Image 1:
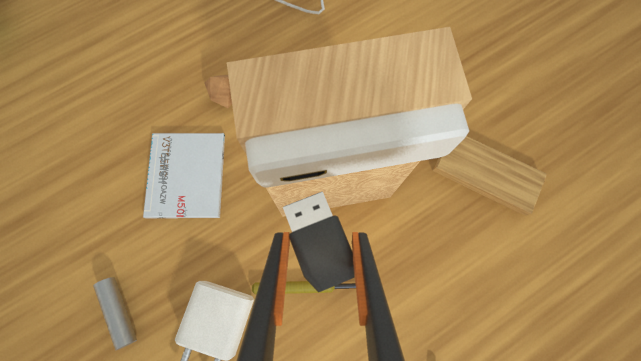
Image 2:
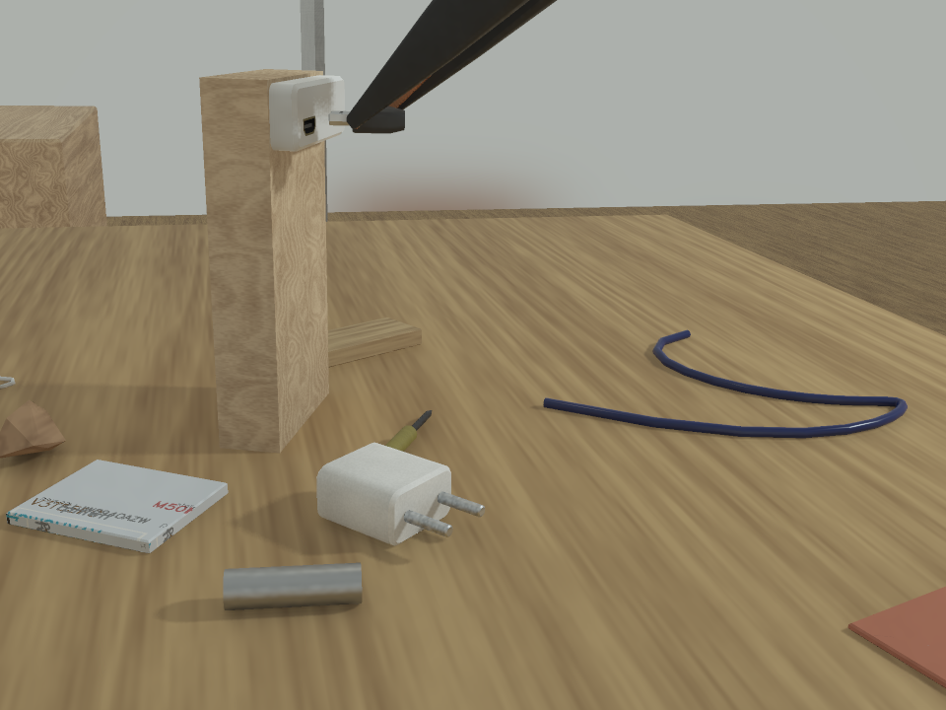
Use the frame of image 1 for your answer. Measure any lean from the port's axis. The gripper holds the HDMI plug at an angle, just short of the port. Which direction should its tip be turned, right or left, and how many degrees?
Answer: Right, 12 degrees

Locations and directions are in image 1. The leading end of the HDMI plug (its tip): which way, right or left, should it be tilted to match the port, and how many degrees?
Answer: Right, 12°

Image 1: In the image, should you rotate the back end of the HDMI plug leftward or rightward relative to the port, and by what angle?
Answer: Leftward, 12°

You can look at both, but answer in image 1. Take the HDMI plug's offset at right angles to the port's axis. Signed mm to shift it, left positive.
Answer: -1.7 mm

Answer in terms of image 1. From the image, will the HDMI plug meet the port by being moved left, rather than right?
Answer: No

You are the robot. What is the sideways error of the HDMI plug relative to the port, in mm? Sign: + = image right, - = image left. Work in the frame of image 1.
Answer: -1.7 mm

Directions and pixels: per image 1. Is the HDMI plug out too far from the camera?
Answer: No

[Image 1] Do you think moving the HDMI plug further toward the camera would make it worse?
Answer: Yes
